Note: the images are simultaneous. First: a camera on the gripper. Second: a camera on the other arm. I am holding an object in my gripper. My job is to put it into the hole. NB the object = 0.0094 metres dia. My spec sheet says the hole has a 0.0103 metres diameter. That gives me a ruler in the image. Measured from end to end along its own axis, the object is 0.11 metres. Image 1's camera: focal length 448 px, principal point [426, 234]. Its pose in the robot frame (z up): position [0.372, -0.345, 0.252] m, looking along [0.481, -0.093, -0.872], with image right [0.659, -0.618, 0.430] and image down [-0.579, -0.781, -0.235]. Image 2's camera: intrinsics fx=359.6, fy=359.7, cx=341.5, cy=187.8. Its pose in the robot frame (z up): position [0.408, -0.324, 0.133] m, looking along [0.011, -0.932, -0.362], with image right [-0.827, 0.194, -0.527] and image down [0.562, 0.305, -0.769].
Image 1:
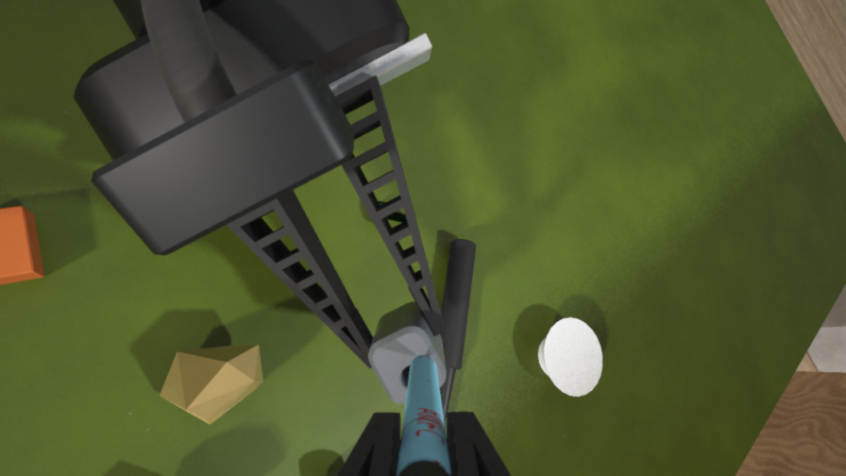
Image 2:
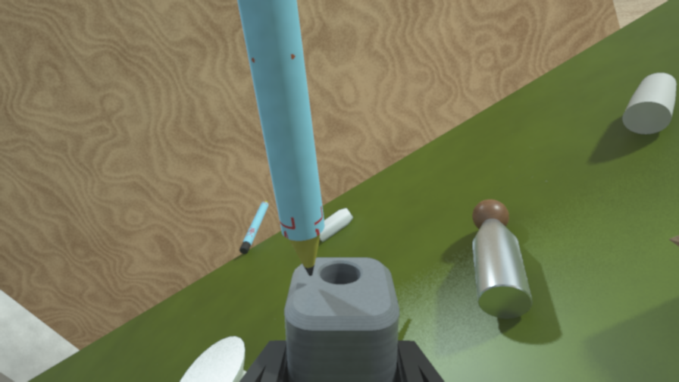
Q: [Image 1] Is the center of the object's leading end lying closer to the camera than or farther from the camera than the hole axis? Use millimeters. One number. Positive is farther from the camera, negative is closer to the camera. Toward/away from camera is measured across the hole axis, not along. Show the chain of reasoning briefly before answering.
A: Image 1: leading end at [423, 360], hole at [414, 377]
Image 2: leading end at [310, 274], hole at [340, 271]
Let g be the gap along the axis, d the offset away from image 1's camera, and s the offset to the right in image 1
s ≈ 3.4 mm
In image 1 it looks -6.5 mm out along the axis: 0.41 g + 0.91 d - 0.02 s = -6.5
In image 2 it looks -0.7 mm out along the axis: 0.86 g + 0.46 d + 0.25 s = -0.7
Solving: g = 2.6 mm, d = -8.2 mm
So: -8.2

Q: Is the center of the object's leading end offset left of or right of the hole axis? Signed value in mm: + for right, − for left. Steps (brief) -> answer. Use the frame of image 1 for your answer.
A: Leading end at [423, 360], hole at [414, 377]
Gap along the axis ≈ 2.6 mm
Pushed straight in, it lands at [423, 357]
Its miss has a component of 8.7 px right
Scale that way ≈ 2.57 px/mm
Offset = 8.7 / 2.57 = 3.4 mm
So: +3.4

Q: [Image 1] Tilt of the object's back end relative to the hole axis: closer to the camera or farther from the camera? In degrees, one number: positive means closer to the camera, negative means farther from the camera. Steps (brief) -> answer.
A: If it were straight, the object would be seen about 22° from end-on
It's seen about 12° from end-on
Its back end leans 22 - 12 = 10° closer to the camera, so its leading end points farther from the camera
So: +10
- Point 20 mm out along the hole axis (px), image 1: [412, 402]
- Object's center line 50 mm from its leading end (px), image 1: [423, 398]
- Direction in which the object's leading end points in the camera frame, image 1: [-0.01, 0.07, 1.00]
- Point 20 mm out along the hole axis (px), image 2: [340, 196]
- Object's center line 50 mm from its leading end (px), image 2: [274, 47]
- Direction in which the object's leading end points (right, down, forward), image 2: [0.08, 0.88, 0.46]
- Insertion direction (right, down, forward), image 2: [0.00, 0.95, 0.31]
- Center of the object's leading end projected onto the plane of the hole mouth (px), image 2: [310, 284]

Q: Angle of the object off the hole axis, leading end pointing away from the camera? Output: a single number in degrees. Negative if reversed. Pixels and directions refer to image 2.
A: +9

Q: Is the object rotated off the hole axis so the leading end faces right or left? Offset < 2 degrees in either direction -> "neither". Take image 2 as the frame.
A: Right

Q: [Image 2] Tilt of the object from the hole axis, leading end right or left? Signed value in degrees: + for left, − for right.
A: -5
